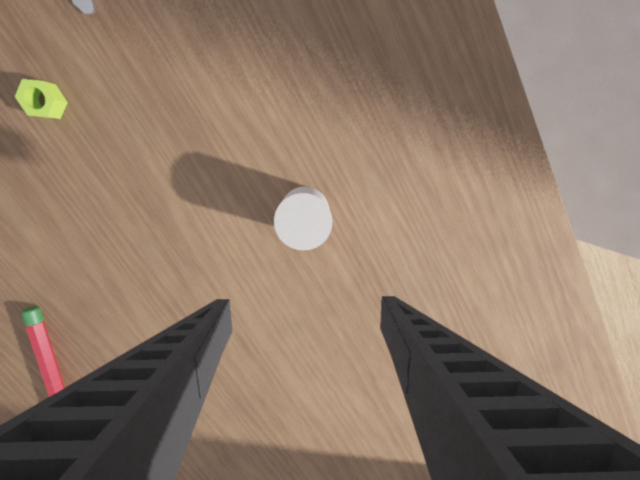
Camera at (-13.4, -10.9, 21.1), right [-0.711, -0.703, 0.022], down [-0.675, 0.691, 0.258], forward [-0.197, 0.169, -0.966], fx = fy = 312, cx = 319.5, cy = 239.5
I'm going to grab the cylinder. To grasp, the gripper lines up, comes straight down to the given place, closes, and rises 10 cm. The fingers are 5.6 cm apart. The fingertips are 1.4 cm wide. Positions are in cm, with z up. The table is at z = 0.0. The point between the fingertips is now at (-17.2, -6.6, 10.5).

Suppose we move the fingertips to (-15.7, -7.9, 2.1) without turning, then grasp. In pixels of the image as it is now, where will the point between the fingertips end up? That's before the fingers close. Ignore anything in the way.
(305, 218)

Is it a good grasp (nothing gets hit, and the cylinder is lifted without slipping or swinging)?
Yes.

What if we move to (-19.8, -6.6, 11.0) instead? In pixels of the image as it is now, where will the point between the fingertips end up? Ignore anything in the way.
(355, 363)

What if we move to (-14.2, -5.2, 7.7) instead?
(237, 262)

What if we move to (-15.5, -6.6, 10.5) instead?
(271, 283)

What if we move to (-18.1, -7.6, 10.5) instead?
(339, 311)
